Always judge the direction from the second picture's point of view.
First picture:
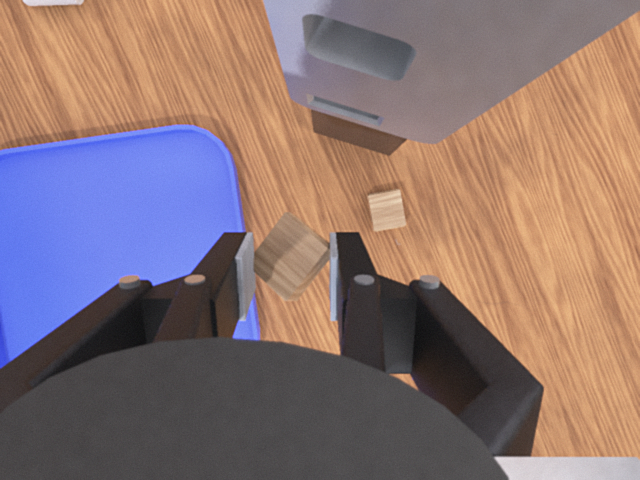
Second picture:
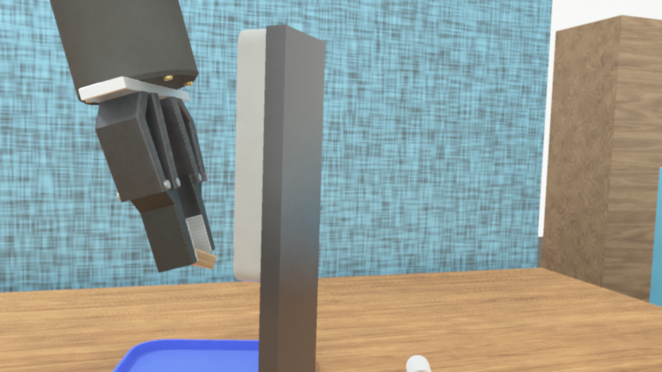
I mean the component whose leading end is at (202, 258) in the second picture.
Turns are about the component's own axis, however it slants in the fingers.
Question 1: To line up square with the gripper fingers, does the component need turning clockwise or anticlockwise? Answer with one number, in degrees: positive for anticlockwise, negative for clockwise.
+26

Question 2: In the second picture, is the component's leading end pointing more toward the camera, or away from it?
toward

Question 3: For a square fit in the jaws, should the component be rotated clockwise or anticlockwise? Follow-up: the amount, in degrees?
26° anticlockwise
